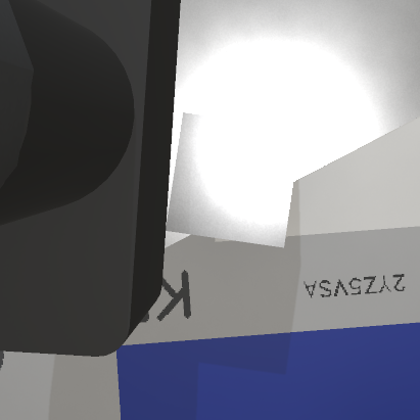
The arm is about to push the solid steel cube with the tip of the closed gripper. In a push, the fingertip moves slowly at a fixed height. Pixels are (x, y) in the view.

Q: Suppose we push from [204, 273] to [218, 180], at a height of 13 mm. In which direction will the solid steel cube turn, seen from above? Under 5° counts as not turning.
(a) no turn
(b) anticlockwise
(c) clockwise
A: c
